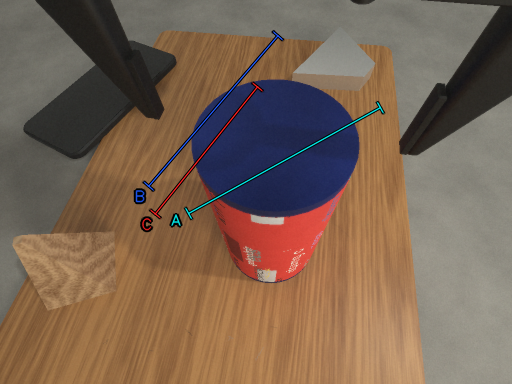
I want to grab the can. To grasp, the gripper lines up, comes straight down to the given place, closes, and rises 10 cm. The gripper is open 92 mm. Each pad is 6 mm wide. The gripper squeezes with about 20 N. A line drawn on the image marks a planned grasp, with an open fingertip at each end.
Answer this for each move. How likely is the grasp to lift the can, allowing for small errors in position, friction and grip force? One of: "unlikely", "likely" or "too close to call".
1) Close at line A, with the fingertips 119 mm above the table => likely
